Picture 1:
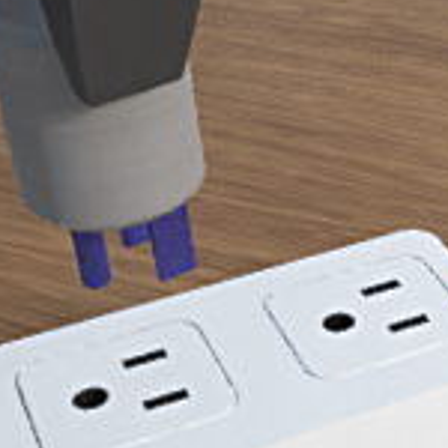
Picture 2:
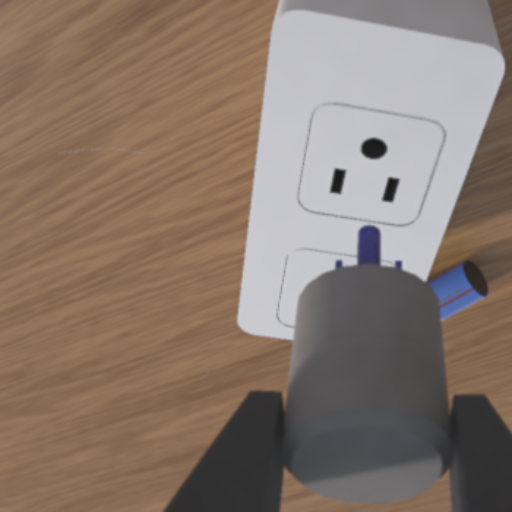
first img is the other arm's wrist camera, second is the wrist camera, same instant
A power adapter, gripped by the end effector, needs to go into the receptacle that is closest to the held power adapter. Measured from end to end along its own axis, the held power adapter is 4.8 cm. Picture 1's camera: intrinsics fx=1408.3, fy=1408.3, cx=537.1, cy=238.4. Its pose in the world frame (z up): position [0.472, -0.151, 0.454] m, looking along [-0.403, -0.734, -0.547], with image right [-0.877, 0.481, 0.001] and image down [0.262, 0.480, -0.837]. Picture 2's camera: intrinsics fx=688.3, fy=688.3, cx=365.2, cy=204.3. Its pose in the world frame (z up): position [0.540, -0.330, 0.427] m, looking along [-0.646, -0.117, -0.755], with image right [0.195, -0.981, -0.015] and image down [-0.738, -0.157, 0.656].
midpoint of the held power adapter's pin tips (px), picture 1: (131, 269)
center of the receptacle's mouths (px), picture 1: (125, 387)
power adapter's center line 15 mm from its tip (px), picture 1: (115, 190)
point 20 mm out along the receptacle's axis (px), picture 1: (105, 291)
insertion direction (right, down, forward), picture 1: [0.00, 0.84, 0.55]
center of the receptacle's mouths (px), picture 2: (368, 168)
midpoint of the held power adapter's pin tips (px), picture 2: (369, 251)
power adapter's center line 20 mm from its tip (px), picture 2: (368, 326)
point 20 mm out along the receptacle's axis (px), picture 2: (367, 227)
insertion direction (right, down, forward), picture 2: [0.02, -0.66, 0.75]
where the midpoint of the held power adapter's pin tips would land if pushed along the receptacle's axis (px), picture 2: (370, 185)
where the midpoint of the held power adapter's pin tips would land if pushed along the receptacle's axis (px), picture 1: (151, 375)
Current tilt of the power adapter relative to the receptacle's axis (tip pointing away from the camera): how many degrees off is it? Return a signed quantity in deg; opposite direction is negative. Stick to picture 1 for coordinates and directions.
-0.2
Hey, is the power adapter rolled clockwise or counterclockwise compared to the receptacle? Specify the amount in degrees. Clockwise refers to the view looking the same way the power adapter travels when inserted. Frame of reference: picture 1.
counterclockwise, 10.8°
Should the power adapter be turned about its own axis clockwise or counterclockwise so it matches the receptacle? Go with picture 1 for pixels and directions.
clockwise
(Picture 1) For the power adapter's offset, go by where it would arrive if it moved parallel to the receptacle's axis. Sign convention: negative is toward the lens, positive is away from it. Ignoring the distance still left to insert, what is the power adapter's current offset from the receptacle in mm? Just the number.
2.0
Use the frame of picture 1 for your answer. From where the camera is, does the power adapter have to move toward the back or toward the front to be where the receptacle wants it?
front
